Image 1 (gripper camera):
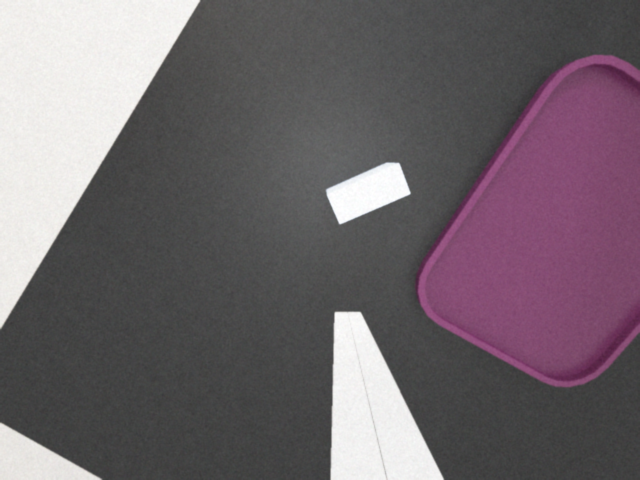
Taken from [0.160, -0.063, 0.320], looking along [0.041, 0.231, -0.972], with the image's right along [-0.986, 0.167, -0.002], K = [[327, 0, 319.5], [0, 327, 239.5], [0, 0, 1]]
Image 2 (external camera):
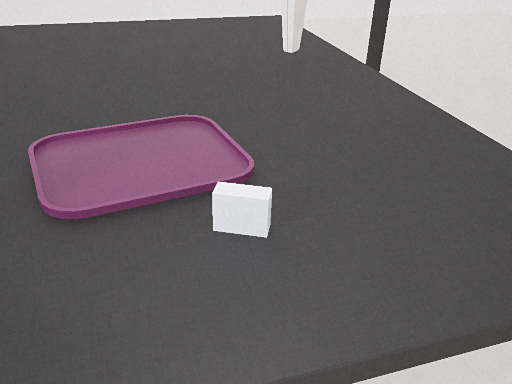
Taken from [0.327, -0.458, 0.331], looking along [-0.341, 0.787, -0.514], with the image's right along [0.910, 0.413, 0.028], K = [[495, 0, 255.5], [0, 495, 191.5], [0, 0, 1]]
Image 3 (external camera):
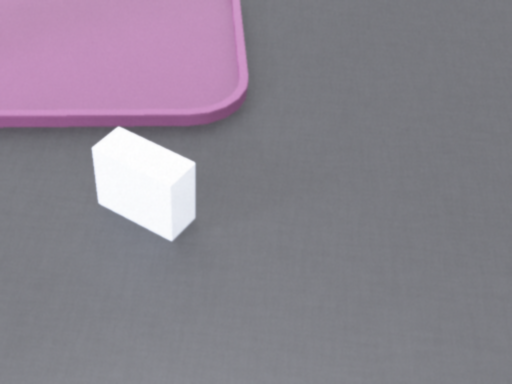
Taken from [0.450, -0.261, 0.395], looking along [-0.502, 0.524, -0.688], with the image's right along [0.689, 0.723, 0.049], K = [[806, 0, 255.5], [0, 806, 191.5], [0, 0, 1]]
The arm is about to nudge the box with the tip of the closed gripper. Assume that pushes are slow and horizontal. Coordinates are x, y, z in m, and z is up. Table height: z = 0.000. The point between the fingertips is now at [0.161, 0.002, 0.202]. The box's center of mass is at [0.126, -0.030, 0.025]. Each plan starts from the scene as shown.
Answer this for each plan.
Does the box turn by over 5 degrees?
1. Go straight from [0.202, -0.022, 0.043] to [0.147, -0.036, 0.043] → Yes
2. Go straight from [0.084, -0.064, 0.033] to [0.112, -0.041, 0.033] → No
